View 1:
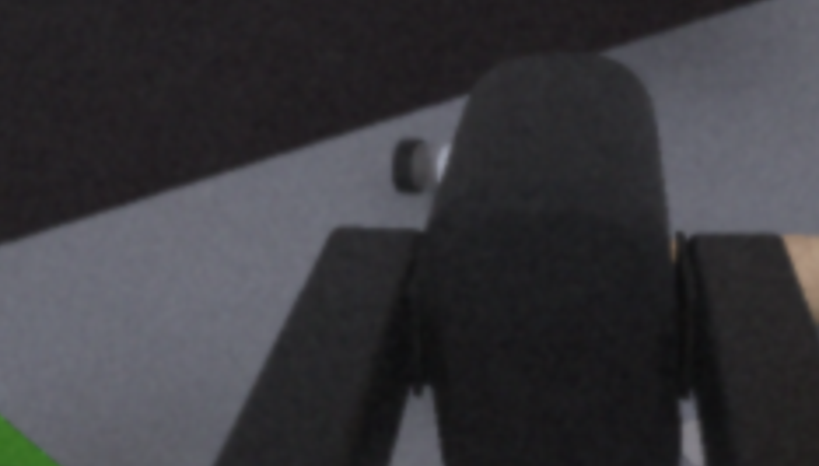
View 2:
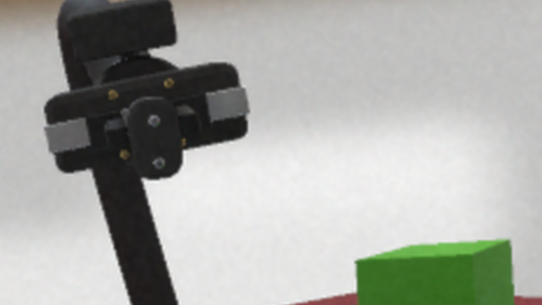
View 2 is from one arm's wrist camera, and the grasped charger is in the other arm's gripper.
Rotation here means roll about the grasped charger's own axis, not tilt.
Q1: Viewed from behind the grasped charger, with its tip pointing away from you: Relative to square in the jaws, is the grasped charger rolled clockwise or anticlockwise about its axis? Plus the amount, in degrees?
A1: Anticlockwise, 5 degrees
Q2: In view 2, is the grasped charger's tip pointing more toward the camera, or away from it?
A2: Toward
